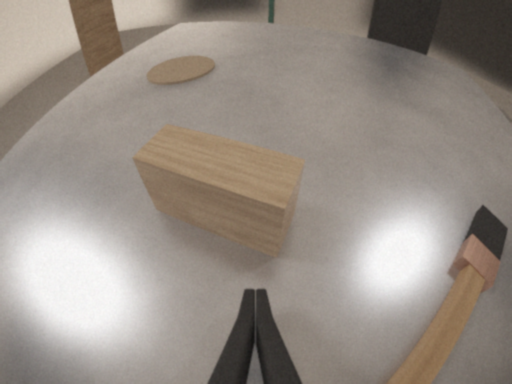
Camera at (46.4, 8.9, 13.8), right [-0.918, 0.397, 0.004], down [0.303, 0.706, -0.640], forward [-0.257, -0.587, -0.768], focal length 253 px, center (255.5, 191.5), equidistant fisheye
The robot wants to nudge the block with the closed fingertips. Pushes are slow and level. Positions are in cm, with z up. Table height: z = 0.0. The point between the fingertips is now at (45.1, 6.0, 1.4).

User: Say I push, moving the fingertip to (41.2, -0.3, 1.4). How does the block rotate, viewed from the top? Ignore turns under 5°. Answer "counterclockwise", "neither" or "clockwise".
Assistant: counterclockwise
